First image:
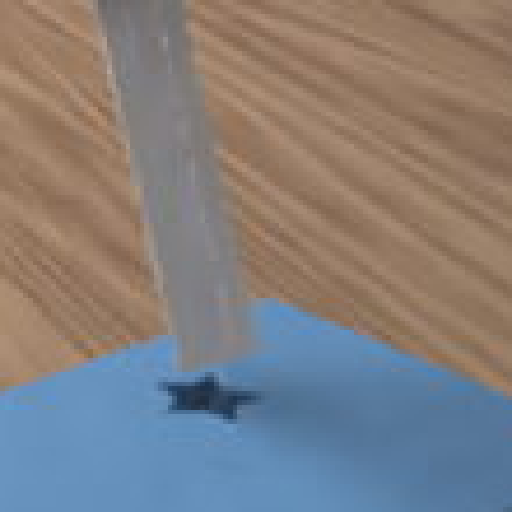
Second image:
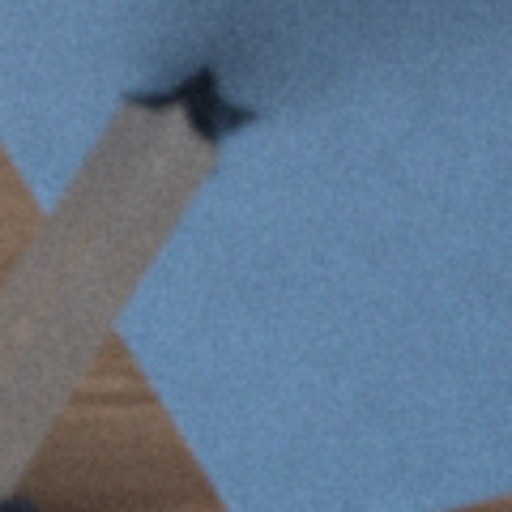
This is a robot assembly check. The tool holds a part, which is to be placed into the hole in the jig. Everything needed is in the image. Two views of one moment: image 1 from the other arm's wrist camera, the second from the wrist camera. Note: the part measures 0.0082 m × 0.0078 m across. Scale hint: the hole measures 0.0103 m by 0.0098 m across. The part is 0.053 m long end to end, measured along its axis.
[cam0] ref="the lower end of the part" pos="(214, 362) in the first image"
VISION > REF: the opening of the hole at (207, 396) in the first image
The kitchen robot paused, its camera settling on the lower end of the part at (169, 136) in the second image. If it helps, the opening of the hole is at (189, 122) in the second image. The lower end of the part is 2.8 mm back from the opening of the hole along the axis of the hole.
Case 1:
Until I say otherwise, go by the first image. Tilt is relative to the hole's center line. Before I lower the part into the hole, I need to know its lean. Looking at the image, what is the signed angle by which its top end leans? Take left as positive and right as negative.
21°

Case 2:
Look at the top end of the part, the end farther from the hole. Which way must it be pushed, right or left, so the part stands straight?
Right

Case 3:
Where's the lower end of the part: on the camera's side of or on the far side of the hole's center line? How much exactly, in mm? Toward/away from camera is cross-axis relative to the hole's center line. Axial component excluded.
1.8 mm to the far side

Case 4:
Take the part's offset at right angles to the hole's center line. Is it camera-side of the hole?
No.

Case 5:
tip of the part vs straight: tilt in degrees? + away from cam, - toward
-20°

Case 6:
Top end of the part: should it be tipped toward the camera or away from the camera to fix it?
toward

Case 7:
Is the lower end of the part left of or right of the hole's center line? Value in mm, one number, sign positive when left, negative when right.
-0.2
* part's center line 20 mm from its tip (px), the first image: (167, 155)
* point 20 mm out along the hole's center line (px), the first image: (236, 193)
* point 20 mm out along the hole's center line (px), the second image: (191, 307)
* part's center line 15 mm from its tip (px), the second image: (74, 286)
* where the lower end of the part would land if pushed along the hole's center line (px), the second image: (168, 112)
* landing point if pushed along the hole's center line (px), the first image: (211, 389)

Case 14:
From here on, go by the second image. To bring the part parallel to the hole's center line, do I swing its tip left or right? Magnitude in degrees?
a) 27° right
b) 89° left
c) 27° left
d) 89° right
c

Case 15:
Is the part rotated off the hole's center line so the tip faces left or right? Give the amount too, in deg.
27° right
